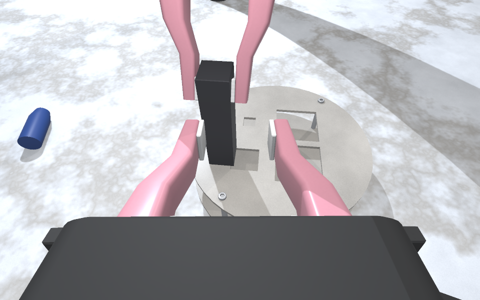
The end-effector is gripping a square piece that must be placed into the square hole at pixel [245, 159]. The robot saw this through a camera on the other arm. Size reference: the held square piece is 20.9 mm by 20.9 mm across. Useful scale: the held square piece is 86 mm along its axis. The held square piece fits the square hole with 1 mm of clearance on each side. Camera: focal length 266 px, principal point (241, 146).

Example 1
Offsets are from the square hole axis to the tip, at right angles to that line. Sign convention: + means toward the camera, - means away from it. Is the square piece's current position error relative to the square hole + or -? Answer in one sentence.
The error is -.
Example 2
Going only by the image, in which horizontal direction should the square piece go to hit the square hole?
Rightward
